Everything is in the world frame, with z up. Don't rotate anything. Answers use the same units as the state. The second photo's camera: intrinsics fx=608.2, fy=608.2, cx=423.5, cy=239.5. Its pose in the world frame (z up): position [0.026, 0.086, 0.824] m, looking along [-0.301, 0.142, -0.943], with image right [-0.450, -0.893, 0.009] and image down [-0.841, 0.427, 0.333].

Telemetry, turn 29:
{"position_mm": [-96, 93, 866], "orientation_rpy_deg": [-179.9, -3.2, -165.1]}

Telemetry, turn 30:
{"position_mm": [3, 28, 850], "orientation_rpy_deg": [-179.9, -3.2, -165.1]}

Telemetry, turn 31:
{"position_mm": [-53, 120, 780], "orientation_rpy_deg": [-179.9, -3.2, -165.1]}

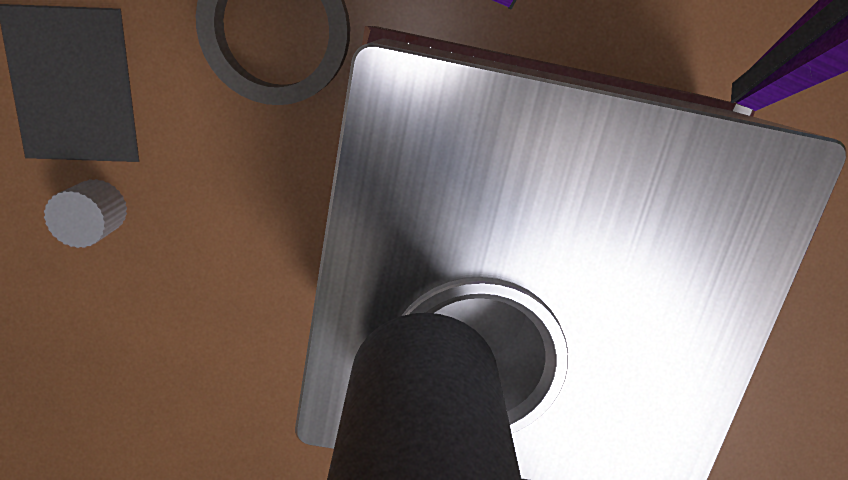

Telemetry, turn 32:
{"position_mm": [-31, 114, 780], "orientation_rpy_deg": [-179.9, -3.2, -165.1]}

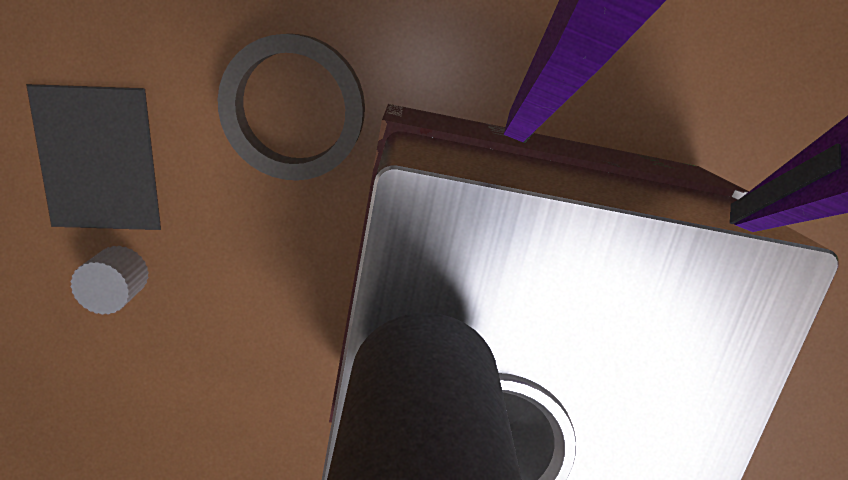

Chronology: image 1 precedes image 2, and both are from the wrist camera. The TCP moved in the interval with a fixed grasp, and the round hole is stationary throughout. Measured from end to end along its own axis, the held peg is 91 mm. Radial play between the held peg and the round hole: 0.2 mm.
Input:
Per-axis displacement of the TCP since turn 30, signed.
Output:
[-34, 86, -70]
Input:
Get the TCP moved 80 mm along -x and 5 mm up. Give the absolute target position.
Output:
[-111, 114, 785]
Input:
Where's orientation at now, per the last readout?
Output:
[-179.9, -3.2, -165.1]
